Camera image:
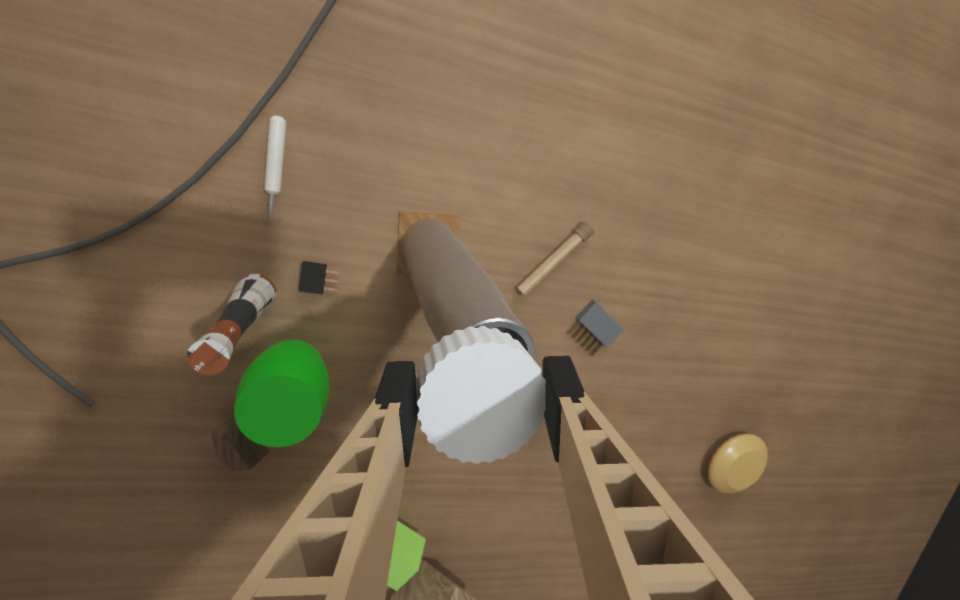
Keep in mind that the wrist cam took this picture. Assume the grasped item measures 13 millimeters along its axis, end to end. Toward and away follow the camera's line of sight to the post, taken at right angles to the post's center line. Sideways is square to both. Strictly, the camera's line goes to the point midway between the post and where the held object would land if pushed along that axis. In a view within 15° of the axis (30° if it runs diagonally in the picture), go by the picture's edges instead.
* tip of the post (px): [493, 360]
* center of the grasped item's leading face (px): [475, 383]
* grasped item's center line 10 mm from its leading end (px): [482, 399]
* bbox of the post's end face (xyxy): [451, 321, 534, 397]
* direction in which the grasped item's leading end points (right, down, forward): [-0.18, -0.24, 0.95]
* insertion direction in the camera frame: [-0.24, -0.36, 0.90]
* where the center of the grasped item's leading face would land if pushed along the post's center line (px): [465, 361]
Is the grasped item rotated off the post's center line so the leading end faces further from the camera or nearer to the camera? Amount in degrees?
further, 8 degrees
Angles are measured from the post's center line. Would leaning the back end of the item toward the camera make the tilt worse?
Yes
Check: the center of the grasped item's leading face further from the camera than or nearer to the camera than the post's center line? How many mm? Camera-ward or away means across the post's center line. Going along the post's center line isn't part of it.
nearer, 4.3 mm
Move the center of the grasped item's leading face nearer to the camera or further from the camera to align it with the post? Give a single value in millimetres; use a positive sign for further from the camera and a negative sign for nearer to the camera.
4.3
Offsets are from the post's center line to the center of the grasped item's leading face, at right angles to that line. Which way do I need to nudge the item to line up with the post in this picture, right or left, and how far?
Right, 7.6 mm
